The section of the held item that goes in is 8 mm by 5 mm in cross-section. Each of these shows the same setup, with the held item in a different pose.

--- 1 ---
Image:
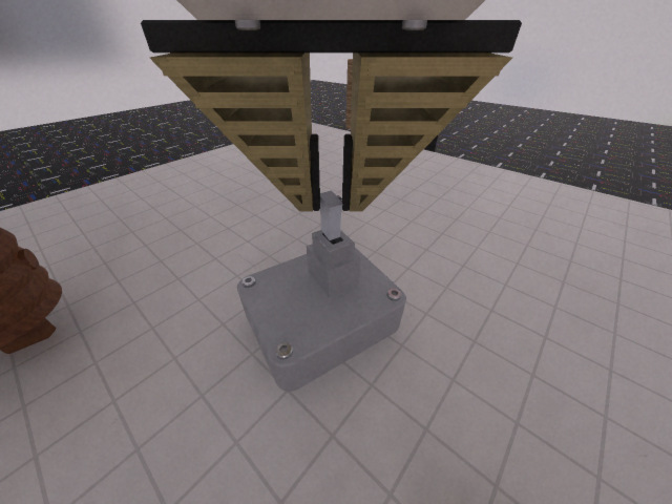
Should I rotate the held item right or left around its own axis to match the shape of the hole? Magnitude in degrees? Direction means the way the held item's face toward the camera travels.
4° right
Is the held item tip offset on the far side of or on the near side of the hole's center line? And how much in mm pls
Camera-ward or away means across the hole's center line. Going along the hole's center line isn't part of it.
1.9 mm to the far side
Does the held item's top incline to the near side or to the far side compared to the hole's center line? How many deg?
6° to the near side
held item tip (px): (330, 233)
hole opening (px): (332, 237)

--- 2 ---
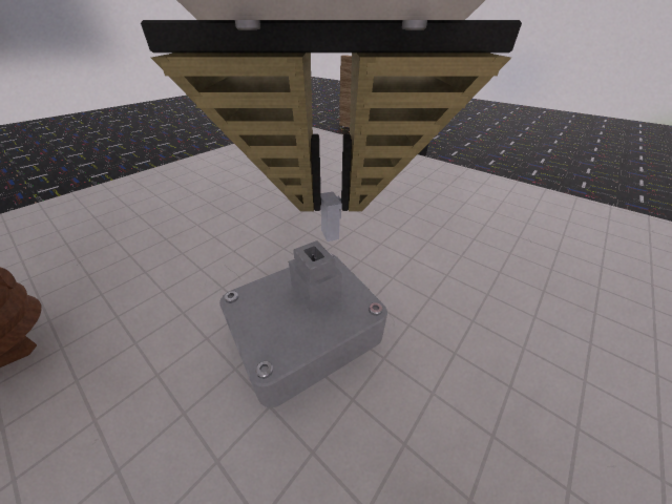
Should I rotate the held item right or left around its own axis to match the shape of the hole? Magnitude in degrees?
14° right
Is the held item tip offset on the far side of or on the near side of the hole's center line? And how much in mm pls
4.2 mm to the far side
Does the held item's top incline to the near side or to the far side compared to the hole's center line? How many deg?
0°
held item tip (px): (330, 235)
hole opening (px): (313, 253)

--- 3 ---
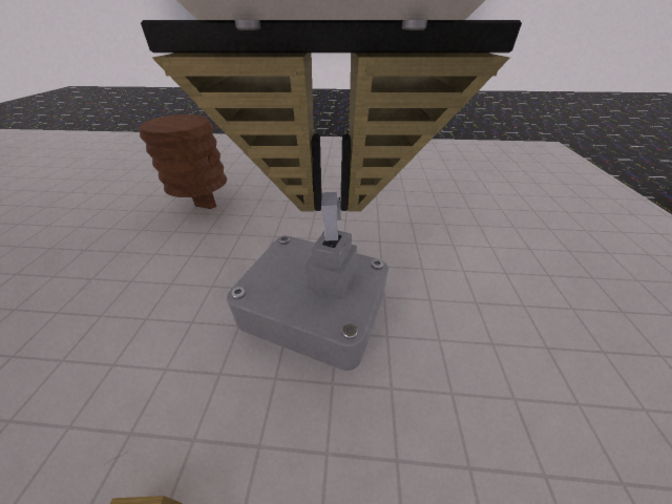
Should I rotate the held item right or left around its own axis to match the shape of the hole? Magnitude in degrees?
22° left
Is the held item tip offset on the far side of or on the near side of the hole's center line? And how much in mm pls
3.0 mm to the far side
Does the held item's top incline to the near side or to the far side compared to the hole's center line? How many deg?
0°
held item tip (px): (331, 234)
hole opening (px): (332, 240)

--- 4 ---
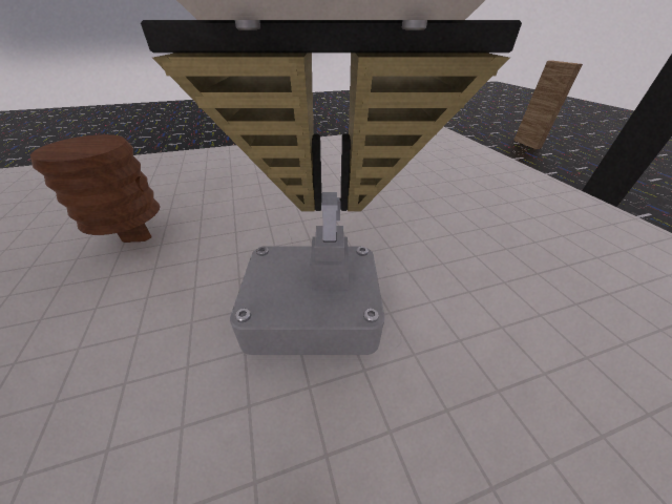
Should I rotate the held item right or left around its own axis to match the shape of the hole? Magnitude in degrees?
0°
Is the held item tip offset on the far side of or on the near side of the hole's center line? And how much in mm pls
0.0 mm
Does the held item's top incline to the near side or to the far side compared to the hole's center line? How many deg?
0°
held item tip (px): (329, 235)
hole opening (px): (329, 235)

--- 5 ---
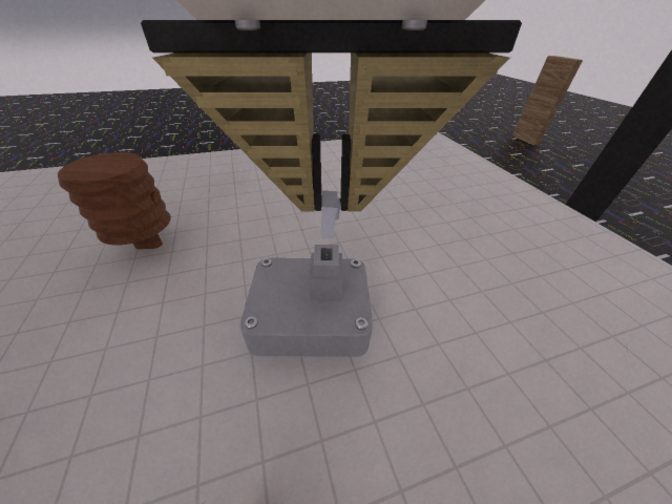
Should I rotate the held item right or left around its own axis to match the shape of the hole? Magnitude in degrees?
0°
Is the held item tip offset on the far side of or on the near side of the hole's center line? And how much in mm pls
5.3 mm to the near side
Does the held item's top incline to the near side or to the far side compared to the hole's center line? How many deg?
6° to the near side
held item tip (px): (326, 231)
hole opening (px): (326, 254)

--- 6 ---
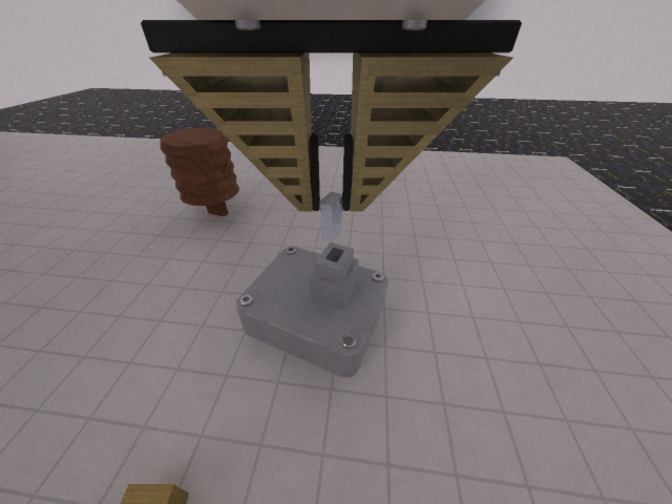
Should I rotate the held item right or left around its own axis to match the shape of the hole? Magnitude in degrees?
4° right
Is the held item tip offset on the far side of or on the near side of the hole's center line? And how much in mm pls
0.8 mm to the far side
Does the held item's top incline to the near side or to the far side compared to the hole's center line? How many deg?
0°
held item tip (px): (331, 235)
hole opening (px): (335, 254)

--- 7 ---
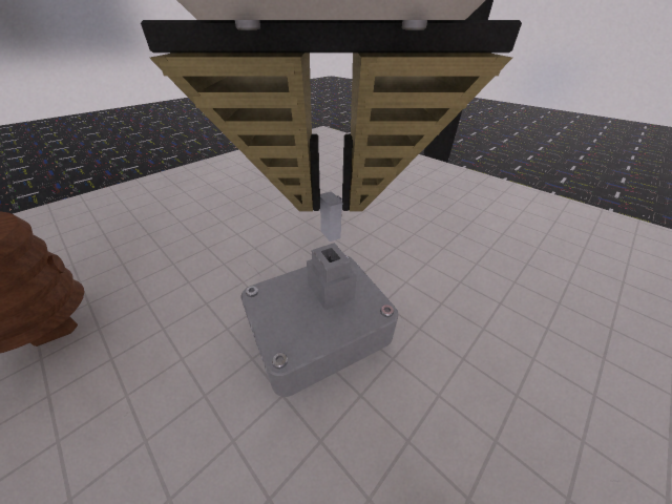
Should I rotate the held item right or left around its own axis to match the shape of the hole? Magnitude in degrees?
0°
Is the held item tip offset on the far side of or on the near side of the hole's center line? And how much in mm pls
0.0 mm
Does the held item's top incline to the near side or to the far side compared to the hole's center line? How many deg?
0°
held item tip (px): (330, 235)
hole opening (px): (330, 255)

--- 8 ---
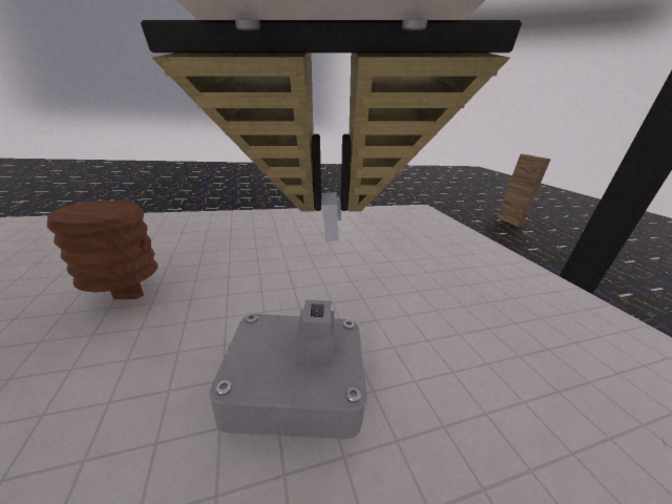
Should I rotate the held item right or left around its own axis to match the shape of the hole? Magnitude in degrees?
1° left
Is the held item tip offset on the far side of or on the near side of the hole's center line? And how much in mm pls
8.9 mm to the far side
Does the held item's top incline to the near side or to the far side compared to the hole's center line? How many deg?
10° to the near side
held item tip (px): (332, 235)
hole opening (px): (317, 310)
